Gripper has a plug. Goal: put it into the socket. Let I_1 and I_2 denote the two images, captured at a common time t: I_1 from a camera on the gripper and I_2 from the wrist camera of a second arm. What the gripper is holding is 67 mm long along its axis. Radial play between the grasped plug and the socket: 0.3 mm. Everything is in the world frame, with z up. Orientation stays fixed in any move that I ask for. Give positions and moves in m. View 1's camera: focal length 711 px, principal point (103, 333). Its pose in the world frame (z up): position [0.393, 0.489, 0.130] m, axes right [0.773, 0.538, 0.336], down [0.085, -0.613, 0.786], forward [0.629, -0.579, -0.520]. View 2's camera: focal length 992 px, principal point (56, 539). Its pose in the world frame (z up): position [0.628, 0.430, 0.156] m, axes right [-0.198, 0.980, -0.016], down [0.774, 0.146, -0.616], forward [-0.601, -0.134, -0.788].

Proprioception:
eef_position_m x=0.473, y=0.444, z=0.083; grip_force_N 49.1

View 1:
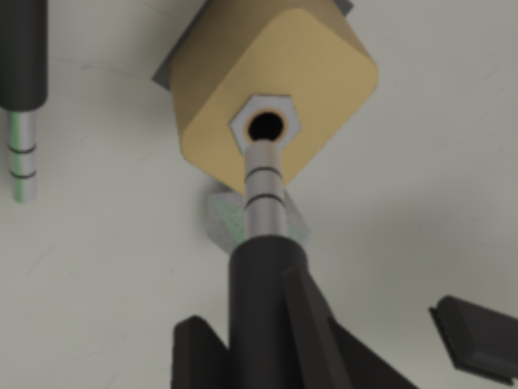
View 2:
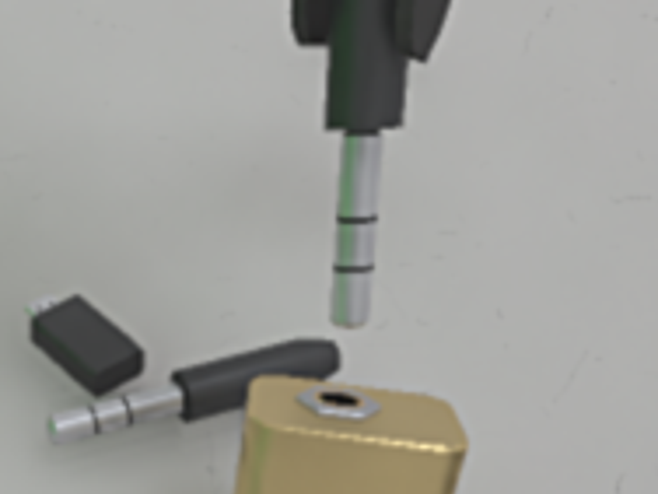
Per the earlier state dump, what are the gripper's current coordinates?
x=0.473, y=0.444, z=0.083

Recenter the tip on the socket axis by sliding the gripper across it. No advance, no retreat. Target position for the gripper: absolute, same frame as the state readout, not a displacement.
x=0.476, y=0.444, z=0.084
